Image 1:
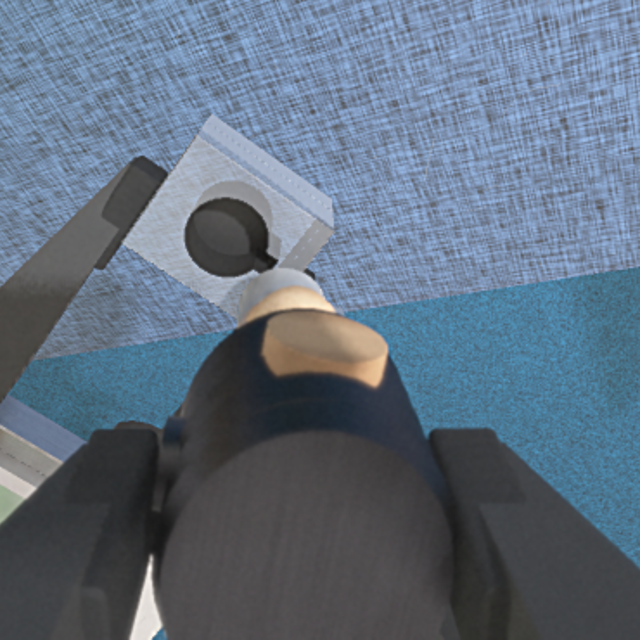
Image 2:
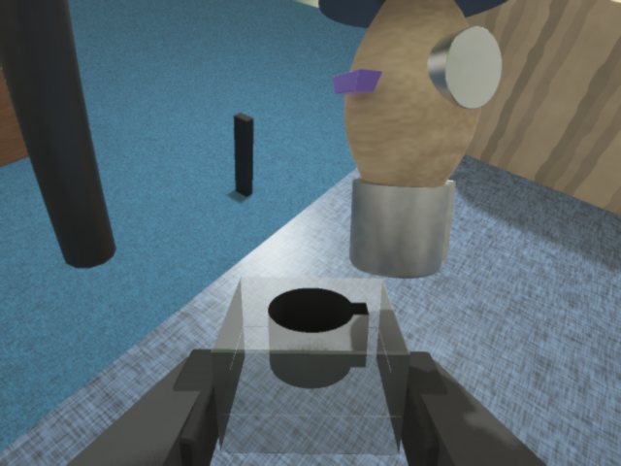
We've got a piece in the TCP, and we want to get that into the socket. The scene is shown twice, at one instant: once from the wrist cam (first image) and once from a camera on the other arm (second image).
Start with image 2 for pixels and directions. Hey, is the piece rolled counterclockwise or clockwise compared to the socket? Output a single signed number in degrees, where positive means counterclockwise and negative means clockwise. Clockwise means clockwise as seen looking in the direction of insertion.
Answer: 26
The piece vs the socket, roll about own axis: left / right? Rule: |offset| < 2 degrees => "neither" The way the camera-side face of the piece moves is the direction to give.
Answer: Right
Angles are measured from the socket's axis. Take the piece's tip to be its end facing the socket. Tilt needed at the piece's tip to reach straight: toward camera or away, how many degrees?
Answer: Away, 6°
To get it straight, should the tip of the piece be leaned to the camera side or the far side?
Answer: Lean it 6° to the far side.
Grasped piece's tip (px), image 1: (282, 308)
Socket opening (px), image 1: (226, 238)
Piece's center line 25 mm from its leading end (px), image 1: (287, 365)
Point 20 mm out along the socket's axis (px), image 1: (213, 276)
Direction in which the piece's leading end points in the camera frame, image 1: [-0.02, -0.25, 0.97]
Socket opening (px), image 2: (311, 307)
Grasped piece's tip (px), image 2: (394, 263)
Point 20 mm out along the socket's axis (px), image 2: (312, 216)
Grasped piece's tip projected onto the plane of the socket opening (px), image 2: (389, 312)
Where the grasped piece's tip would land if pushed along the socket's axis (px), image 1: (284, 286)
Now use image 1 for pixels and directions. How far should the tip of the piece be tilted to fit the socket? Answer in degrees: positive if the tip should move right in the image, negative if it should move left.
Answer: +3°
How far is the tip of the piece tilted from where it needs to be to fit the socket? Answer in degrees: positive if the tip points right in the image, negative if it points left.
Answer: -3°
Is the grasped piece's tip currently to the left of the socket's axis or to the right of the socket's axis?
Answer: Right
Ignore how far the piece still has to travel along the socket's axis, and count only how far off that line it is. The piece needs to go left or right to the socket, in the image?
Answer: Left
